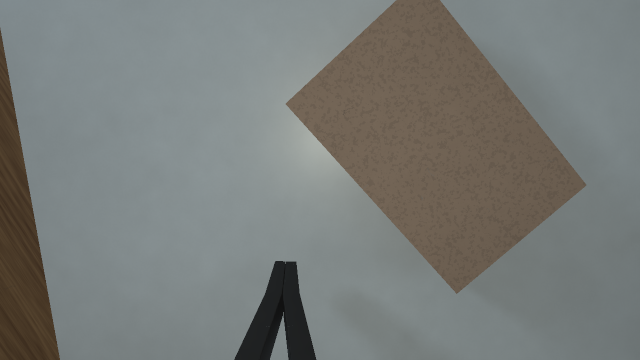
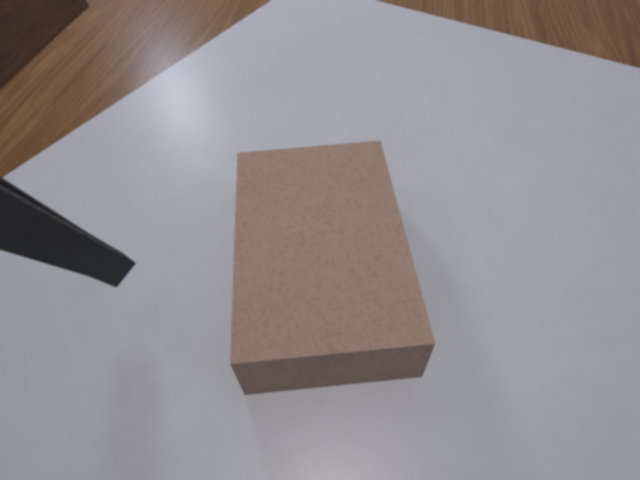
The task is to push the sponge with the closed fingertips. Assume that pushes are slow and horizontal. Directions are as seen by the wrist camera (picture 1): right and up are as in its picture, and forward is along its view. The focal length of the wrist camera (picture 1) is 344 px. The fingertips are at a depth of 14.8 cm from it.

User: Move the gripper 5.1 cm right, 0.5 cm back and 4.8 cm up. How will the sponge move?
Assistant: It slides along with almost no turn.
